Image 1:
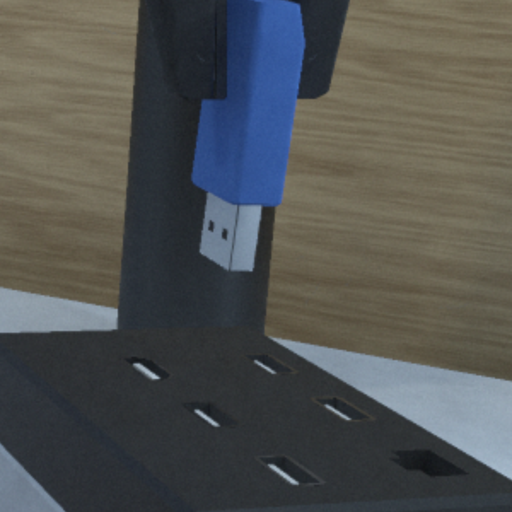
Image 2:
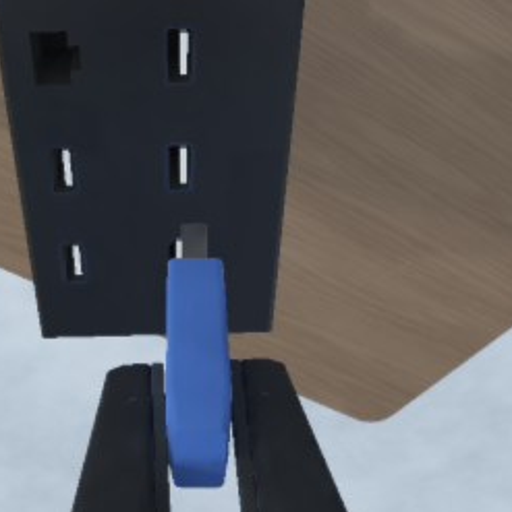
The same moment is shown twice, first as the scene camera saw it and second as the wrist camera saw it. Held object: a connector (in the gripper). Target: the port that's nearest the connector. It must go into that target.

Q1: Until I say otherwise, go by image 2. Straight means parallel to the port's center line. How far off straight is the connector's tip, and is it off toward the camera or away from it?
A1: 3°, away from the camera
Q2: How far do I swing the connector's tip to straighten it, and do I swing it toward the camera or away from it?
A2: 3°, toward the camera
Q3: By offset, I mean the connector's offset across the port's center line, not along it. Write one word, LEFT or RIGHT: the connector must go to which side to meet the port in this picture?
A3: LEFT
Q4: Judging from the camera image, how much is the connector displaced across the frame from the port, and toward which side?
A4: 1.8 mm toward the right
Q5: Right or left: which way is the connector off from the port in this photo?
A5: It's off to the right.
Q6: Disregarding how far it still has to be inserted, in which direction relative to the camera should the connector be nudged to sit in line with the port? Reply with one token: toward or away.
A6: away
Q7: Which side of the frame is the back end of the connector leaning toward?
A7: Left
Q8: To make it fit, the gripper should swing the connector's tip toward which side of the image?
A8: Left
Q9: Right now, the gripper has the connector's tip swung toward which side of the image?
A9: Right
